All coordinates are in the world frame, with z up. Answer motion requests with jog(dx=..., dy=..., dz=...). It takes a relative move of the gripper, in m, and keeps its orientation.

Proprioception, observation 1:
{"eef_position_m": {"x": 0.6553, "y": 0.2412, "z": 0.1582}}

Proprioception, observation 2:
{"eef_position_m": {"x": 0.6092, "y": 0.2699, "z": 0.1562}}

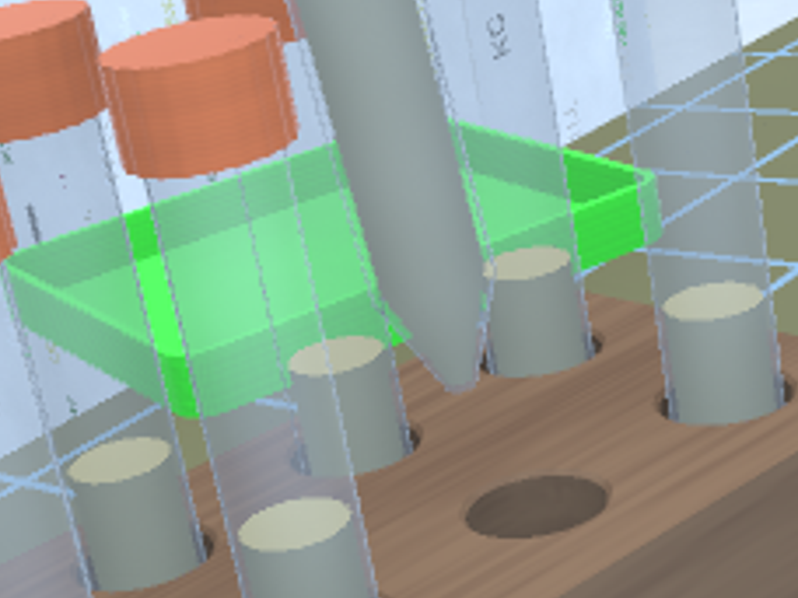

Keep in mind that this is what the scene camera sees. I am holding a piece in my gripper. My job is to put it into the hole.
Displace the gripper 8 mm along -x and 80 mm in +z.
jog(dx=-0.0080, dy=0.0000, dz=0.0800)

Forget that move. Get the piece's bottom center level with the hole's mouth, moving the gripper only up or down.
jog(dx=0.0000, dy=0.0000, dz=-0.0149)

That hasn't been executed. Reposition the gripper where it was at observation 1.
jog(dx=0.0461, dy=-0.0287, dz=0.0020)
